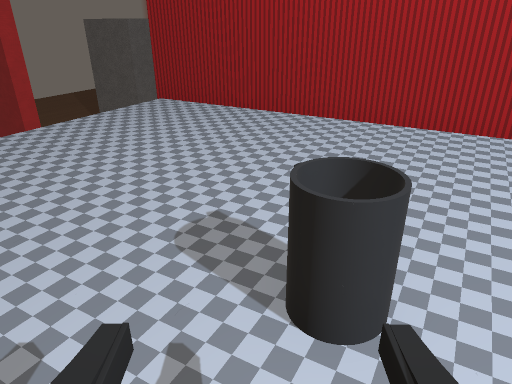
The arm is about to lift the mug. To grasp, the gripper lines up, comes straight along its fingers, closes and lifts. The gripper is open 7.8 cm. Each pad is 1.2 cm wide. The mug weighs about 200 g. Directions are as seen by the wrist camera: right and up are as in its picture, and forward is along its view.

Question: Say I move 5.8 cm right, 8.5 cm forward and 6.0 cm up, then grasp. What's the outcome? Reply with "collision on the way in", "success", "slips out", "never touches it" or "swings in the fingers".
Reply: never touches it

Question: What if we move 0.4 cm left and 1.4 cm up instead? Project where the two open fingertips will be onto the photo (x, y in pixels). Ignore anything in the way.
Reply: (118, 292) and (366, 292)

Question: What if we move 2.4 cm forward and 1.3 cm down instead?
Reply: (152, 345) and (358, 346)

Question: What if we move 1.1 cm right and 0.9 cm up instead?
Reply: (166, 306) and (414, 306)

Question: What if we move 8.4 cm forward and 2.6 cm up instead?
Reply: (183, 228) and (328, 228)
